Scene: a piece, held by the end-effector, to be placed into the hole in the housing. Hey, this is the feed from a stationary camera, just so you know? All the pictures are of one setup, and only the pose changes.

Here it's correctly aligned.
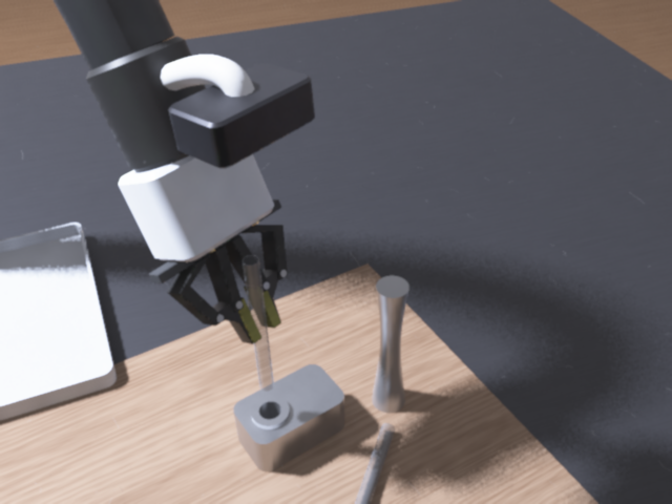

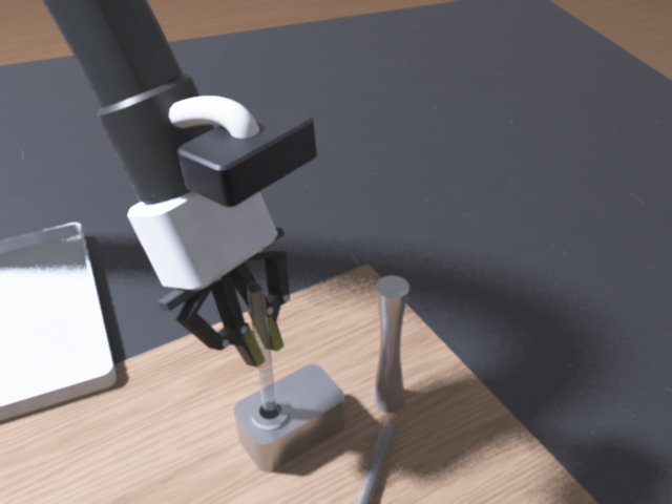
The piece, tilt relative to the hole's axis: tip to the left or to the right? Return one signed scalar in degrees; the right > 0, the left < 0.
0
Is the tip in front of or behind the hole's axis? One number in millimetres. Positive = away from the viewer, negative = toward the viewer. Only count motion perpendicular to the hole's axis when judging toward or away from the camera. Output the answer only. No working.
1.8

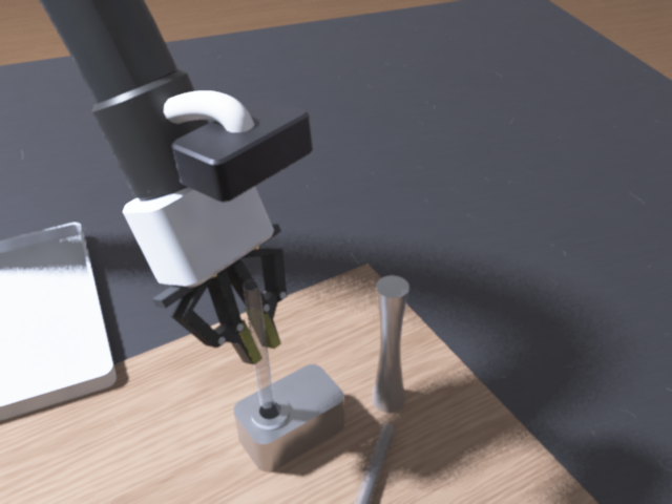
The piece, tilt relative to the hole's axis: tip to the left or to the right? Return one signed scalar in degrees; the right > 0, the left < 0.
0
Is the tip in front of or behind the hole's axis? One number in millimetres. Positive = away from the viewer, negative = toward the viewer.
1.6

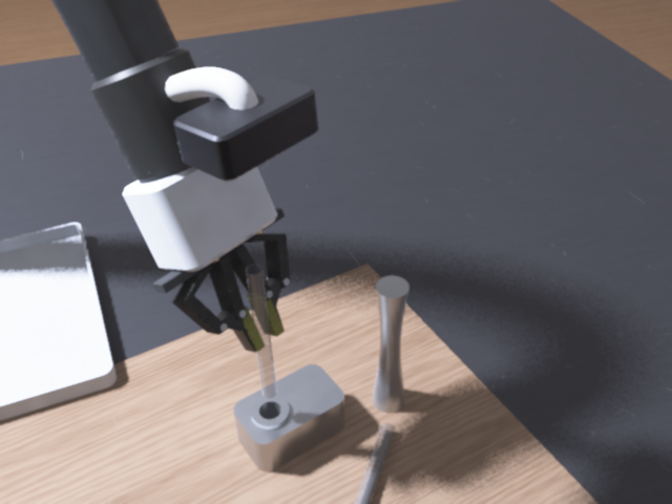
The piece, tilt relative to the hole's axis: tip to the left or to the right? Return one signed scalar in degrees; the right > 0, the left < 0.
0
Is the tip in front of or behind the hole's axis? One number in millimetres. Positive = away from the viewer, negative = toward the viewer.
-1.6
